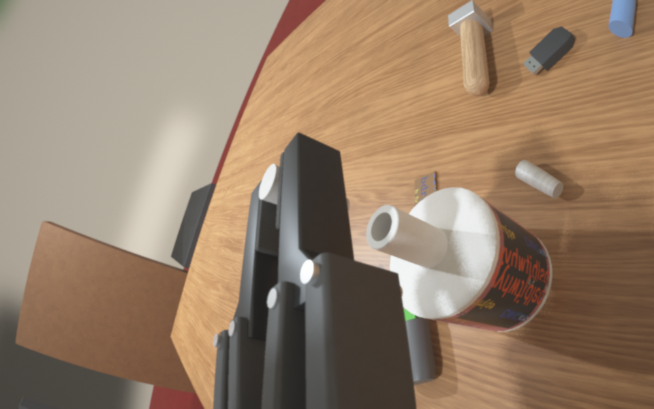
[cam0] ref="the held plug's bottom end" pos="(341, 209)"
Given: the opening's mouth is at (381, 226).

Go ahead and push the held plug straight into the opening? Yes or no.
Yes. It's lined up and straight, so guide it straight in.
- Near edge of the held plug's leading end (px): (348, 212)
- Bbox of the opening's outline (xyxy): [371, 212, 391, 241]
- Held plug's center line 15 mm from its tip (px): (305, 196)
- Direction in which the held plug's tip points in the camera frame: [0.83, 0.32, 0.46]
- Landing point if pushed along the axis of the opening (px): (381, 226)
